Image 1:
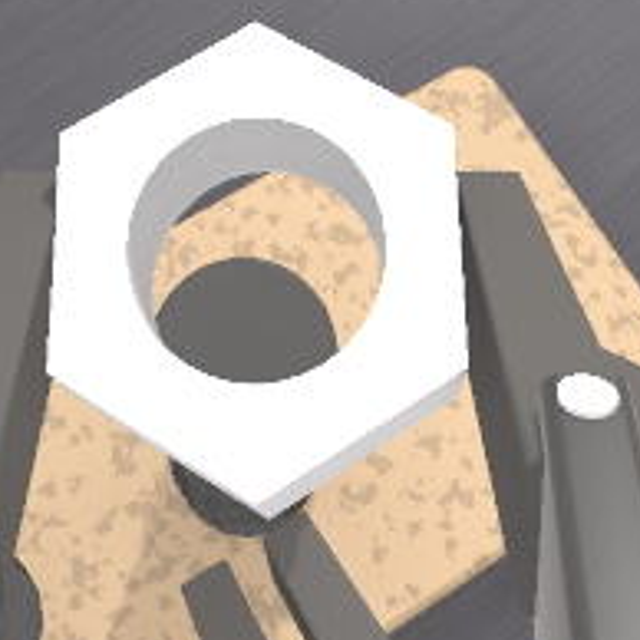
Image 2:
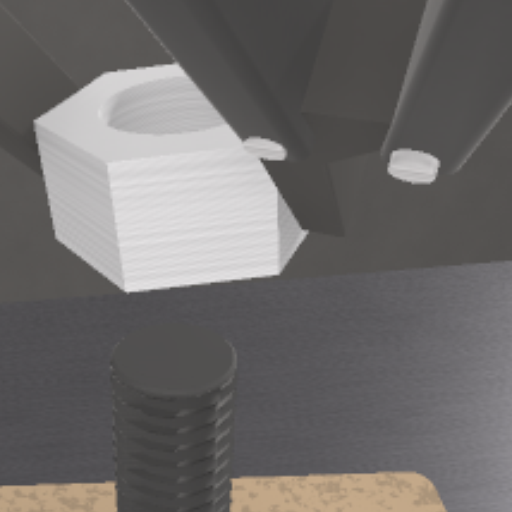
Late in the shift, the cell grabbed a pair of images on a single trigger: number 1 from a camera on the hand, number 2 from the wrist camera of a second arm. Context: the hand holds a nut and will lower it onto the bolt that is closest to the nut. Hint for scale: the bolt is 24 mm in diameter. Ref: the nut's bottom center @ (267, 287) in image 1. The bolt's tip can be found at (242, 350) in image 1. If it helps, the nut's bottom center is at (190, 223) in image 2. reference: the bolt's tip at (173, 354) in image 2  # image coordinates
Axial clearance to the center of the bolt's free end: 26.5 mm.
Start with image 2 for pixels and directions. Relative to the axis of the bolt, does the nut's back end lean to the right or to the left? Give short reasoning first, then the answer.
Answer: Bottom at (190, 223)
20 mm back along its center line: (179, 105)
If it were straight, that would be at (192, 102)
The difference has a component of 12.4 px to the left
At about 6.66 px/mm, that's 12.4 / 6.66 = 1.9 mm
Its back end leans asin(1.9 / 20) = 5° that way, so its bottom points to the right
So: Left
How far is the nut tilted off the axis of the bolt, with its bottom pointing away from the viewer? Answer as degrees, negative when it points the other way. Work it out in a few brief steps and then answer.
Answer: Bottom at (190, 223)
20 mm back along its center line: (179, 105)
If it were straight, that would be at (192, 102)
The difference has a component of 2.0 px toward the viewer
At about 1.98 px/mm, that's 2.0 / 1.98 = 1.0 mm
Its back end leans asin(1.0 / 20) = 3° that way, so its bottom points away from the viewer
So: 3
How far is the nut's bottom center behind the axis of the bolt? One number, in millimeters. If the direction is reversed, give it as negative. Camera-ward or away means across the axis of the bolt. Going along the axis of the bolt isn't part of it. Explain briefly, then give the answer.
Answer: Image 2: bottom at (190, 223), bolt at (173, 354)
Image 1: bottom at (267, 287), bolt at (242, 350)
Let g be the gap along the axis, d the offset away from image 2's camera, and s the offset to the right in image 2
s ≈ 2.7 mm
In image 2 it looks 21.3 mm out along the axis: 0.83 g + 0.56 d - 0.01 s = 21.3
In image 1 it looks 6.2 mm out along the axis: 0.24 g + 0.9 d + 0.37 s = 6.2
Solving: g = 26.6 mm, d = -1.3 mm
So: -1.3
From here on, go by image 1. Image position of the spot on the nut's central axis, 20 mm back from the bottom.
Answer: (255, 245)
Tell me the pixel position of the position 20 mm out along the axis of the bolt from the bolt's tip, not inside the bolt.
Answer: (240, 305)
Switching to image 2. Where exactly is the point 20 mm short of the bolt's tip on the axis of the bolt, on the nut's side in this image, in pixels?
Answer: (174, 255)
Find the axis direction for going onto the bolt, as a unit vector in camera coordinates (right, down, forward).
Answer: [0.02, 0.85, 0.53]
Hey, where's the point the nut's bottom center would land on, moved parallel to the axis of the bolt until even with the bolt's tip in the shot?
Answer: (188, 358)
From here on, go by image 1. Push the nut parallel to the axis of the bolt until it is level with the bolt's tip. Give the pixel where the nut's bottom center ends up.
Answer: (267, 350)
